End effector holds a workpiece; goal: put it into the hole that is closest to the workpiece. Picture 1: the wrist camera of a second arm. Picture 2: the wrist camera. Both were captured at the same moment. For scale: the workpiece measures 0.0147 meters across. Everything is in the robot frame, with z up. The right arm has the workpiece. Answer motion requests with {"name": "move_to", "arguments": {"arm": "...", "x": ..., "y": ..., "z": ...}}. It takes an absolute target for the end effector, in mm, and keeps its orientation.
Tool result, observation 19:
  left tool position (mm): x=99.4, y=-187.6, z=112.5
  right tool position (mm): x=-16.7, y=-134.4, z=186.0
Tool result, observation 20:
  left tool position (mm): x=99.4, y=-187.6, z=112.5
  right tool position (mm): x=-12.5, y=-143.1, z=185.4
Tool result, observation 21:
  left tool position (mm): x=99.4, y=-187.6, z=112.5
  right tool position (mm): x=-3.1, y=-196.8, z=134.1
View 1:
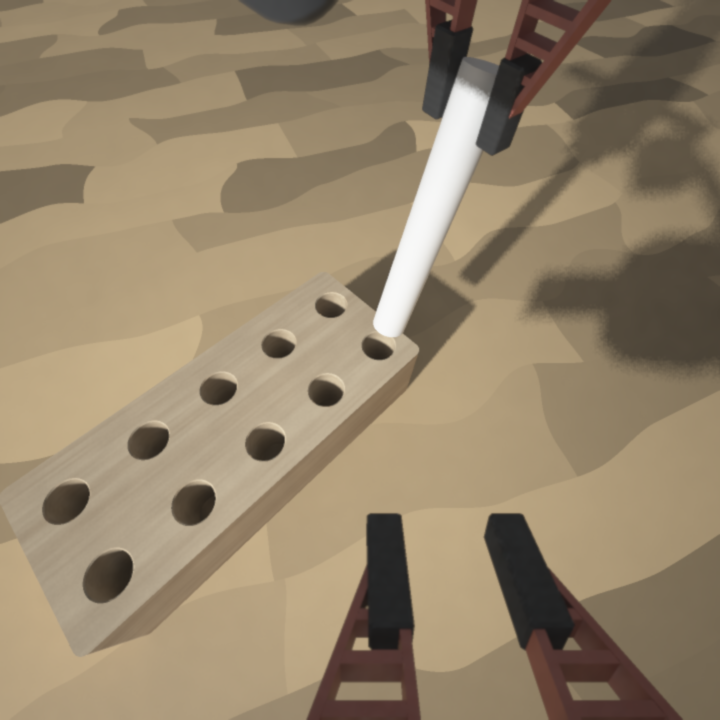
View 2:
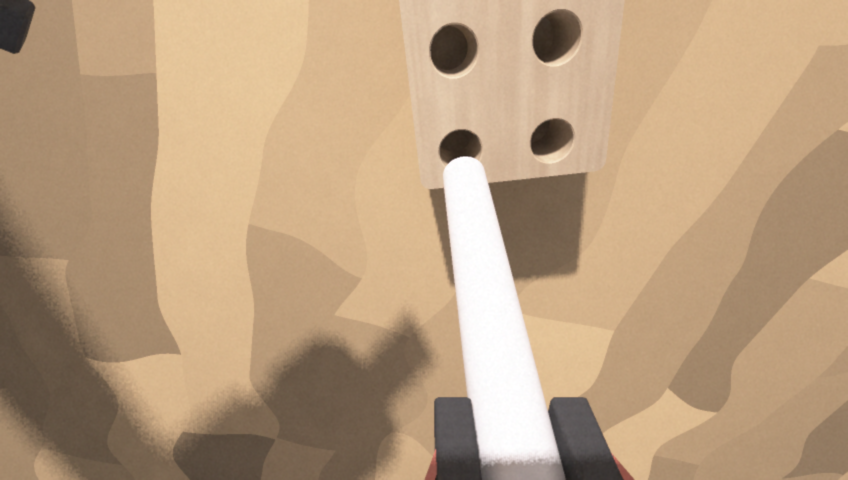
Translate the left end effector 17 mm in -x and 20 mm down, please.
{"name": "move_to", "arguments": {"arm": "left", "x": 82.4, "y": -187.6, "z": 92.5}}
